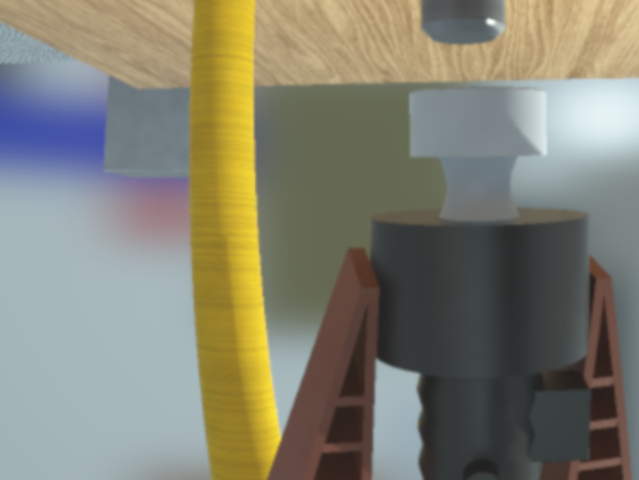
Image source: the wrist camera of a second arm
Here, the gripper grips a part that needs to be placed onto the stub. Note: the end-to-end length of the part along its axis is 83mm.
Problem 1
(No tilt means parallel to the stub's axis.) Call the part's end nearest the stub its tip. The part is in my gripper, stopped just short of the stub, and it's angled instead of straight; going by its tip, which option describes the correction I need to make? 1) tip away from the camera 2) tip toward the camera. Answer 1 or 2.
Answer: 1
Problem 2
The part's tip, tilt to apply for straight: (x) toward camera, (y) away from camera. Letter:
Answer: y
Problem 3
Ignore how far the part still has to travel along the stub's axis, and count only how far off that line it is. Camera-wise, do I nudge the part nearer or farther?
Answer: nearer
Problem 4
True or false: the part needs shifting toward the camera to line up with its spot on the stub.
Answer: True
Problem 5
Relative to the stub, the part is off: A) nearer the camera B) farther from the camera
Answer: B
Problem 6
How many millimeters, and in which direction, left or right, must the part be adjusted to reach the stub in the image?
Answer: 2.5 mm, left
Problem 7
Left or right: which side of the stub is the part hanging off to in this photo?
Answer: right
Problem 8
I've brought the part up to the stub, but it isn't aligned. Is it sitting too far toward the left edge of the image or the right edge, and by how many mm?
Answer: The right edge, 2.5 mm
